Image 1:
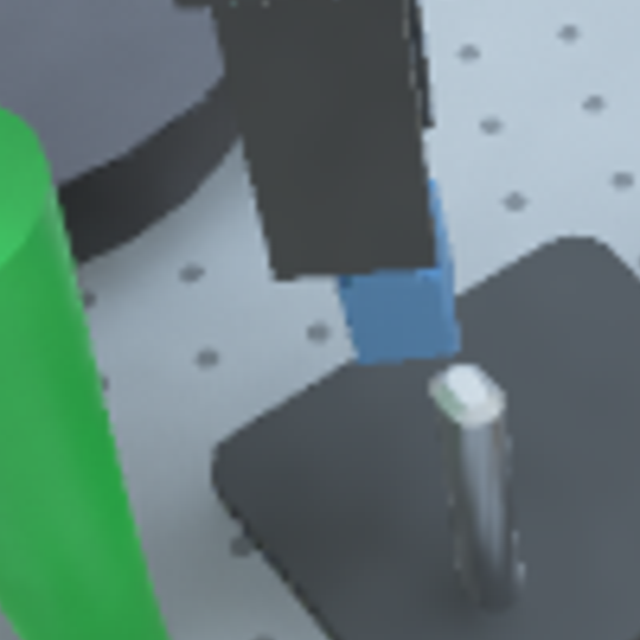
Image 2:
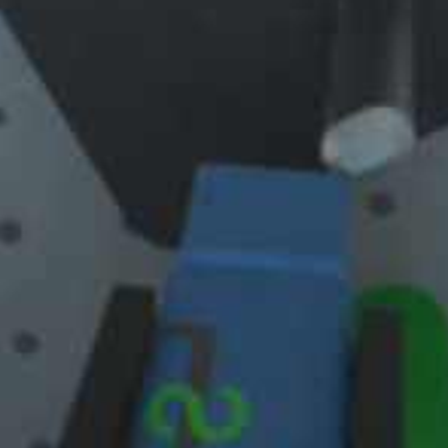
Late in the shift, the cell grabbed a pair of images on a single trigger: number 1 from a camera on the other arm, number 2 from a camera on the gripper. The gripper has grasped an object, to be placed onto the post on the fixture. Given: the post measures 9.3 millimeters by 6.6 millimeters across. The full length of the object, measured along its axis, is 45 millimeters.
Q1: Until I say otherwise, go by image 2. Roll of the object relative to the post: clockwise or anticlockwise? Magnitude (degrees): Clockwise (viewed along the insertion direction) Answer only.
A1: Clockwise, 33°
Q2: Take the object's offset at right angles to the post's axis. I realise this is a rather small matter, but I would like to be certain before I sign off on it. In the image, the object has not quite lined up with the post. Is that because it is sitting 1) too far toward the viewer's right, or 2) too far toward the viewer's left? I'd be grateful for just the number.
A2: 2
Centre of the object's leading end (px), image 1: [405, 311]
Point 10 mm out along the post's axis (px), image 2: [365, 200]
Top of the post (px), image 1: [466, 386]
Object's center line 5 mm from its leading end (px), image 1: [399, 285]
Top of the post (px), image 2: [367, 151]
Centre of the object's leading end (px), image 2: [268, 221]
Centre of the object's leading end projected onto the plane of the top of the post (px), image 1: [408, 329]
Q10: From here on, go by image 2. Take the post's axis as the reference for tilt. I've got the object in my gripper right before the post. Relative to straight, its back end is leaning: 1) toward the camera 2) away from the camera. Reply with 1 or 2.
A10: 2
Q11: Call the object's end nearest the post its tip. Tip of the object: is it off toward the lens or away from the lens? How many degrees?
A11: Toward the lens, 3°
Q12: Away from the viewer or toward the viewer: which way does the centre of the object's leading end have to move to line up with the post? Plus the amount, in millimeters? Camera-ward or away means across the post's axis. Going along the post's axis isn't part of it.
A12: Toward, 6.5 mm
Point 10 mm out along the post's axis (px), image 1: [459, 333]
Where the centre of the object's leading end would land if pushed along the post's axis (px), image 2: [271, 204]
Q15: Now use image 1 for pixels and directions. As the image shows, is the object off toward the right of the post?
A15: No
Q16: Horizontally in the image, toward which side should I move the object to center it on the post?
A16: The right.
